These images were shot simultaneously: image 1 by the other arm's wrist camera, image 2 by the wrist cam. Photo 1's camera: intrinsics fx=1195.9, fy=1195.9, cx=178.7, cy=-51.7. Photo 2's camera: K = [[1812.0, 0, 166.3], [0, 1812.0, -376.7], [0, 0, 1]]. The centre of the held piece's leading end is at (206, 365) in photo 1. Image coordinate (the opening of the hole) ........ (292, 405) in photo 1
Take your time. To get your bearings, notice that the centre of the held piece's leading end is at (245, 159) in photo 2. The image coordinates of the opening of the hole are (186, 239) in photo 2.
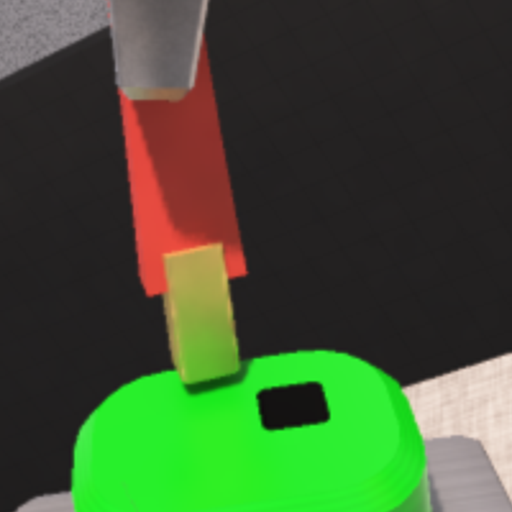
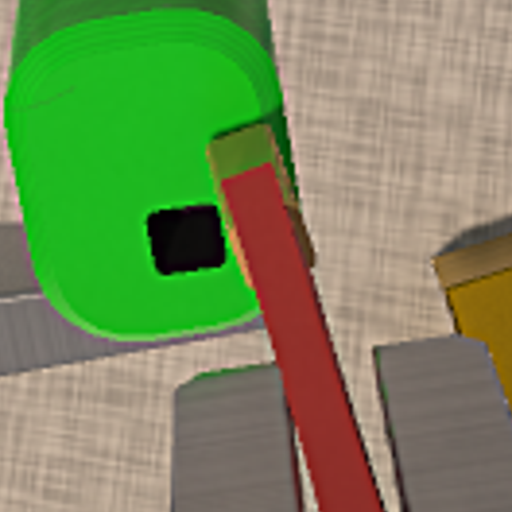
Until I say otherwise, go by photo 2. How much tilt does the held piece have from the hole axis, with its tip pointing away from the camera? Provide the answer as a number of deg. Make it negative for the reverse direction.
0
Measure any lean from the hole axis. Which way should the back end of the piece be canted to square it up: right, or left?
It should be canted left.
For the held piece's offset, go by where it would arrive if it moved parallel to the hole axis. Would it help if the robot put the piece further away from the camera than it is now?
Yes
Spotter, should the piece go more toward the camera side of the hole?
No
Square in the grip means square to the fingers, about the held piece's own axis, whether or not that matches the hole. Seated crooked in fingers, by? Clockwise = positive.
-10°
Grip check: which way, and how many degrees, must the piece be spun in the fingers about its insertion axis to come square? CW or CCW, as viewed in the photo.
CW 10°
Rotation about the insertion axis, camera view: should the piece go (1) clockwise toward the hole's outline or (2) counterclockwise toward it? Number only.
1
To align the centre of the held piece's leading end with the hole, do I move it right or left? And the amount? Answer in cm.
Left, 0.46 cm
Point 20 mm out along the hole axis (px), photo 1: (260, 165)
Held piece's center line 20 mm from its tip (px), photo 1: (170, 125)
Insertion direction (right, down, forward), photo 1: [0.14, 0.96, 0.25]
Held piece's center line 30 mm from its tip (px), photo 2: (337, 457)
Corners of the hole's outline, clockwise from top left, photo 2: (144, 212), (217, 201), (229, 265), (156, 276)
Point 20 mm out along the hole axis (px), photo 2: (196, 434)
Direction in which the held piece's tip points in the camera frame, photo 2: [-0.12, -0.24, 0.96]
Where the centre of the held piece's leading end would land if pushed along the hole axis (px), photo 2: (244, 151)
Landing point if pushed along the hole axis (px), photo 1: (207, 377)
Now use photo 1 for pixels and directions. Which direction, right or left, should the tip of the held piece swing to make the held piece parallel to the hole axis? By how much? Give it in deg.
0 degrees
